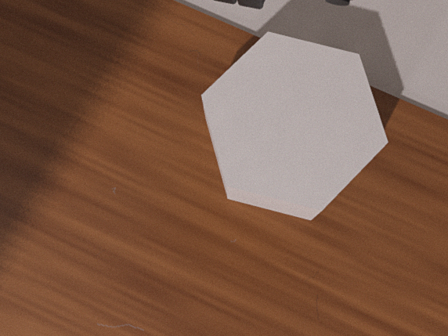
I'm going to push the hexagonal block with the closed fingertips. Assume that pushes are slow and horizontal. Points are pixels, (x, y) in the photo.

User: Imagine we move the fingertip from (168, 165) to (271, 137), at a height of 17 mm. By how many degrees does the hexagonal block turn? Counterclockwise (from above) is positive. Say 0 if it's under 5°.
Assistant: 0
